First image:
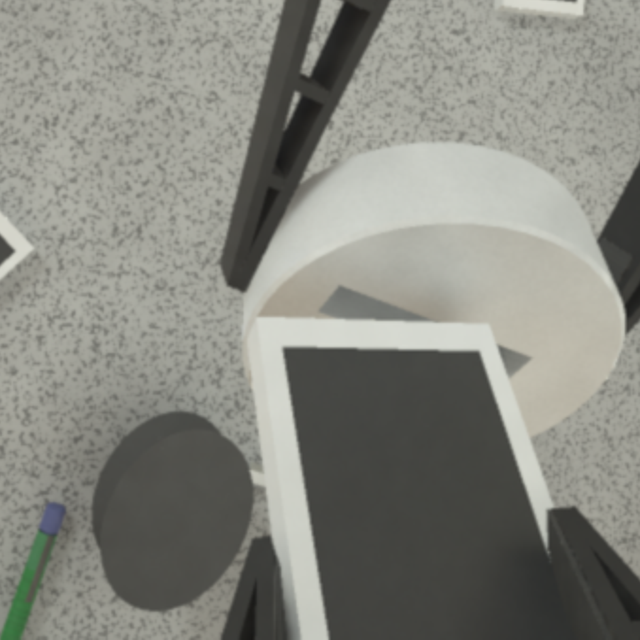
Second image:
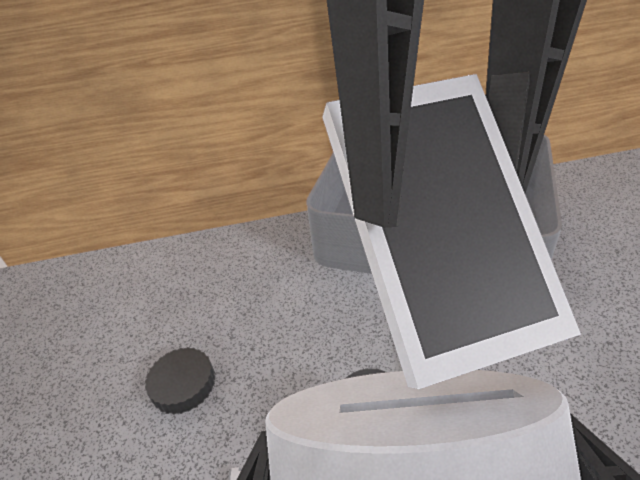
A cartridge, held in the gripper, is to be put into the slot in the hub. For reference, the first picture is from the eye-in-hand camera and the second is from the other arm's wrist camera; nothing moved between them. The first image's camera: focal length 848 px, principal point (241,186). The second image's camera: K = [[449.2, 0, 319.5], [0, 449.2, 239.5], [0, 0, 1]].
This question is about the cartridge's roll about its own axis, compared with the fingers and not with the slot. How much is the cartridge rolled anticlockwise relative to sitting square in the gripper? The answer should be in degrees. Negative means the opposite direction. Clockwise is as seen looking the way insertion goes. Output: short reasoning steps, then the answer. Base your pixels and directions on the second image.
Across its tip, its midline runs from (413,388) to (570,335)
Square in the fingers, that would run from (430,388) to (547,337)
So it's rolled about 20° clockwise
Answer: -20

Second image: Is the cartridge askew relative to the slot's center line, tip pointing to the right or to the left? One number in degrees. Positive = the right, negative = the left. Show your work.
Tip at (495,360)
50 mm back along its center line: (419,148)
If it were straight, that would be at (461,134)
The difference has a component of 43.8 px to the left
At about 4.54 px/mm, that's 43.8 / 4.54 = 9.6 mm
Its tail end leans asin(9.6 / 50) = 11° that way, so its tip points to the right
Answer: +11

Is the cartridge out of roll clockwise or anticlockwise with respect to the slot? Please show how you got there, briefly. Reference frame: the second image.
Across its tip, its midline runs from (413,388) to (570,335)
Matched to the slot, that would run from (408,385) to (583,334)
So it's rolled about 14° anticlockwise
Answer: anticlockwise

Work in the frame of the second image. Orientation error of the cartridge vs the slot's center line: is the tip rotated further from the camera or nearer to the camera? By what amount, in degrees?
nearer, 2°

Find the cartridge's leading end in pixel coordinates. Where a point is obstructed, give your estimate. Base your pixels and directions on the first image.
(369,331)

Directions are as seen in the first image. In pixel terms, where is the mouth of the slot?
(427,335)

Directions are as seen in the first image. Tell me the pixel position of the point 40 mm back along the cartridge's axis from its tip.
(435,604)

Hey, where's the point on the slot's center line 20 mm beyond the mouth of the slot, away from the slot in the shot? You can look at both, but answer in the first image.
(446,436)

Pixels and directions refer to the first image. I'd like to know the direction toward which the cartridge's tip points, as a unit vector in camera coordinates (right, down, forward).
[-0.11, -0.74, 0.66]

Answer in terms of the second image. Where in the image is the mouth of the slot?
(427,400)

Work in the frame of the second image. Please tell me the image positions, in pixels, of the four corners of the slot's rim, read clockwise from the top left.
(340,404), (512,389), (524,396), (339,413)

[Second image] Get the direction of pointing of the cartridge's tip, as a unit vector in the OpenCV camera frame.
[0.28, 0.94, -0.20]

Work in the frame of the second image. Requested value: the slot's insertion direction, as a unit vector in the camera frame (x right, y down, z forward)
[0.11, 0.99, -0.12]

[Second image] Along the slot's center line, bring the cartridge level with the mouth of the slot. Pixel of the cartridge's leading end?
(500,399)

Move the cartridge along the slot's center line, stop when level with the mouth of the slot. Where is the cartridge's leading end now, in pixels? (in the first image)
(365,294)

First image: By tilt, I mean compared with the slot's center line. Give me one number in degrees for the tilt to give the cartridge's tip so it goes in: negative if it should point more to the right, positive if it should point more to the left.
-6°

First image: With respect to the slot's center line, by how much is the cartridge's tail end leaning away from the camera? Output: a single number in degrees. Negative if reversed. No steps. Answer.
+10

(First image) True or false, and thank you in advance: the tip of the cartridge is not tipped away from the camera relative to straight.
True
